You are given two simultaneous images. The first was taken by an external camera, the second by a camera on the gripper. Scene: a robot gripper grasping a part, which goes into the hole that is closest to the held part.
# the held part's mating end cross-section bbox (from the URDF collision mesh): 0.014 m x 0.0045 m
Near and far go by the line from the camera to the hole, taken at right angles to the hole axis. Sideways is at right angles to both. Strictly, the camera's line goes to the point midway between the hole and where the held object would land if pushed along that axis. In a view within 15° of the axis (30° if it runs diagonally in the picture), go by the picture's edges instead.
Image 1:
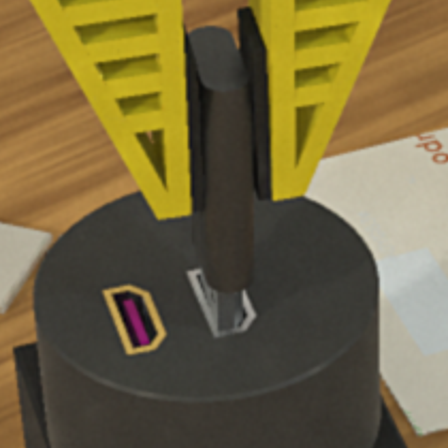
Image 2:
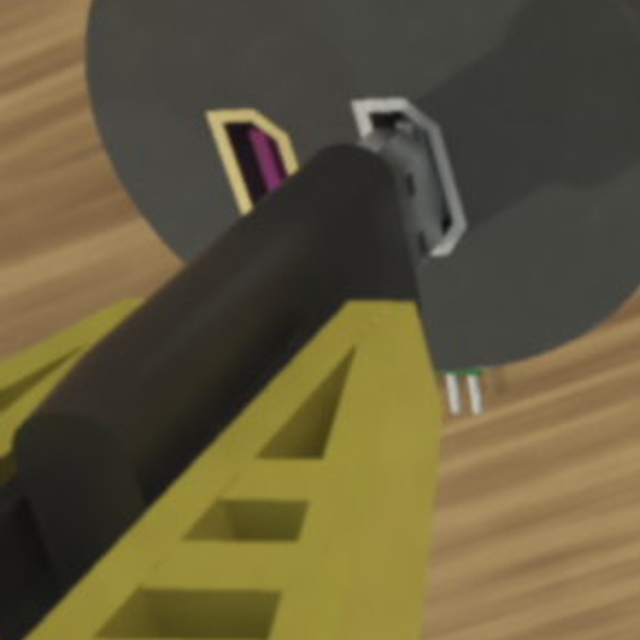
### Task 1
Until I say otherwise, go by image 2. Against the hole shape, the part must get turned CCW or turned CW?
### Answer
CCW

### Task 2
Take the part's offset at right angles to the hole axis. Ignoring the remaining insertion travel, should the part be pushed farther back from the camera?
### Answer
No.

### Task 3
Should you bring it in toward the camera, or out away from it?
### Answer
In toward the camera

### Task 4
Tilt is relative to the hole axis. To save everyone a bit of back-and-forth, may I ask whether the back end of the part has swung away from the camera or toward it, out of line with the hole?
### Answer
Toward
